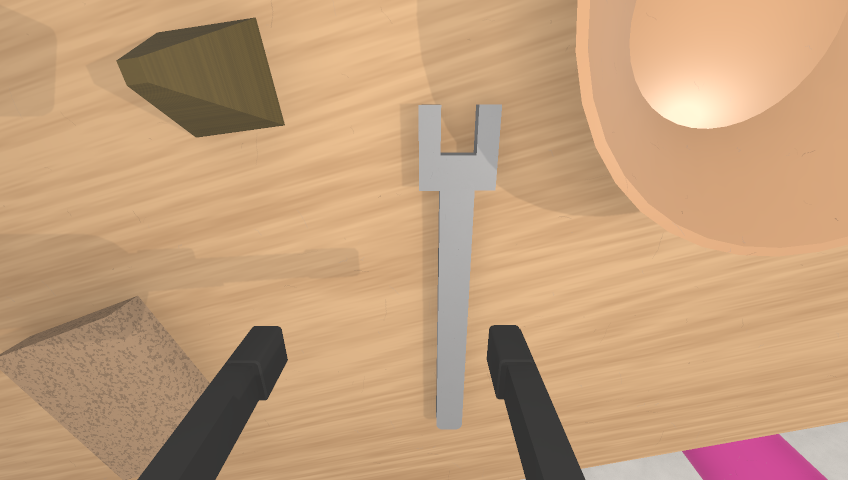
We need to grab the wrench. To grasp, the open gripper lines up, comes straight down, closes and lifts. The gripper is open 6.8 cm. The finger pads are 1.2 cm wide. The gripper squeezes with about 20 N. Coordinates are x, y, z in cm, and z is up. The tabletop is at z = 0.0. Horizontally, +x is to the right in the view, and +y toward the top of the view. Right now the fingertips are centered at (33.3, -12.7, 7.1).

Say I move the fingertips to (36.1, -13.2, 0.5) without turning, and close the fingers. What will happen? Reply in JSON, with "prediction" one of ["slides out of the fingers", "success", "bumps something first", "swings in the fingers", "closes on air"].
{"prediction": "success"}

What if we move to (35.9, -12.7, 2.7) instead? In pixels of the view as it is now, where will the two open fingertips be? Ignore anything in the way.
(377, 278) and (524, 278)

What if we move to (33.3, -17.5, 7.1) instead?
(304, 443) and (478, 442)
